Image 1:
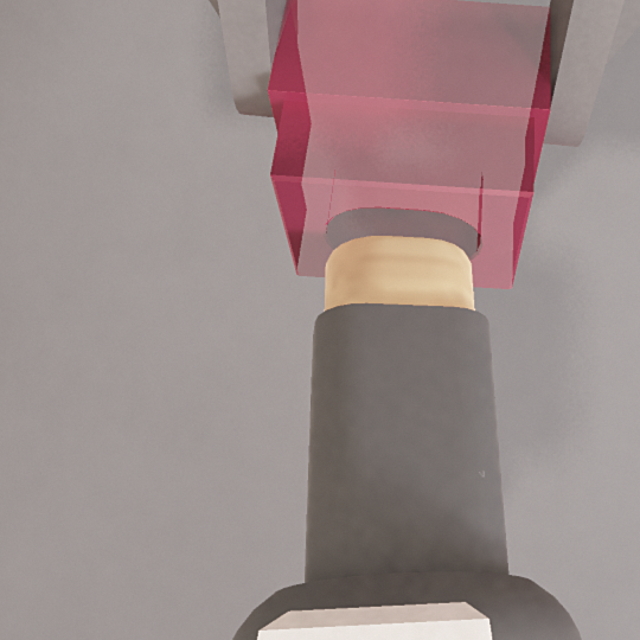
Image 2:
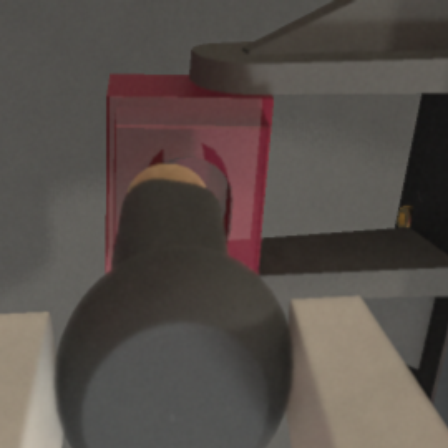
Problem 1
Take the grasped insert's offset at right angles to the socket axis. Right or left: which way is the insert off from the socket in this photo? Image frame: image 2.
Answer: It's off to the left.
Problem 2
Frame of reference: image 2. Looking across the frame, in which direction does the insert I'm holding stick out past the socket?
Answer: To the left.
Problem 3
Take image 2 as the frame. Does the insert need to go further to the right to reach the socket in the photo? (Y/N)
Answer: Y
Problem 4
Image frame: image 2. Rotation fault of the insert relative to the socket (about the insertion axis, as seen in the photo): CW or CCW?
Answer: CW
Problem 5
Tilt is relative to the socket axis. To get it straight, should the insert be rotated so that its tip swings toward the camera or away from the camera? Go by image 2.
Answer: Away from the camera
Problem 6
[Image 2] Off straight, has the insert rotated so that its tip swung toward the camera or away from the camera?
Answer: Toward the camera
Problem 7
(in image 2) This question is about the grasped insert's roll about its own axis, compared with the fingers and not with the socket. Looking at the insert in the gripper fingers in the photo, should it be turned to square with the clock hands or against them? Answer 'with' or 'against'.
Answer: against
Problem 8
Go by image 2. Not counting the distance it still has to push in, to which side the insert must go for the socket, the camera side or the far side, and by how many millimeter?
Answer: To the far side, 1 mm.
